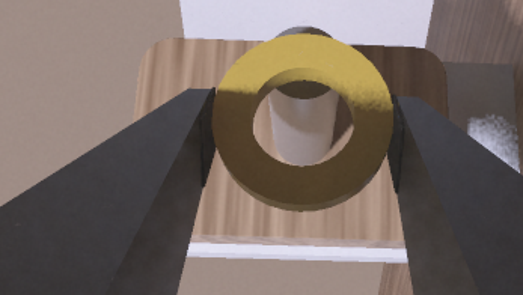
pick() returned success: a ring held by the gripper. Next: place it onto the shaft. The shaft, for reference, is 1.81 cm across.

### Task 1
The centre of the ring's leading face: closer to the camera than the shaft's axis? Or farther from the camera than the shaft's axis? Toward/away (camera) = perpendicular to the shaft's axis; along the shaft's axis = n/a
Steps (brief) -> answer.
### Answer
Leading end at [303, 126], shaft at [303, 61]
Gap along the axis ≈ 9.9 mm
Pushed straight on, it lands at [303, 139]
Its miss has a component of 77.8 px closer to the camera
Scale that way ≈ 4.21 px/mm
Offset = 77.8 / 4.21 = 18.5 mm
So: closer
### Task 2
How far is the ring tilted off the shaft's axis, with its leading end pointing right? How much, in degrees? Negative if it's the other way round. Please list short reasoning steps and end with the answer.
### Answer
Leading end at [303, 126]
10 mm back along its center line: [302, 109]
If it were straight, that would be at [303, 110]
The difference has a component of 1.1 px left
At about 5.2 px/mm, that's 1.1 / 5.2 = 0.2 mm
Its rear end leans asin(0.2 / 10) = 1° that way, so its leading end points right
So: 1
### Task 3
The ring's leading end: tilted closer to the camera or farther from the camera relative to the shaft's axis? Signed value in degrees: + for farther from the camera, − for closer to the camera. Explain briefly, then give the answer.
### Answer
If it were straight, the ring would be seen about 17° from end-on
It's seen about 19° from end-on
Its rear end leans 19 - 17 = 2° farther from the camera, so its leading end points closer to the camera
So: -2
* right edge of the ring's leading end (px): [390, 126]
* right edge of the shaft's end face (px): [343, 62]
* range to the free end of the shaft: 15.9 cm
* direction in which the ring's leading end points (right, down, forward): [-0.02, 0.35, 0.94]
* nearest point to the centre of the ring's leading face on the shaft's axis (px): [304, 44]
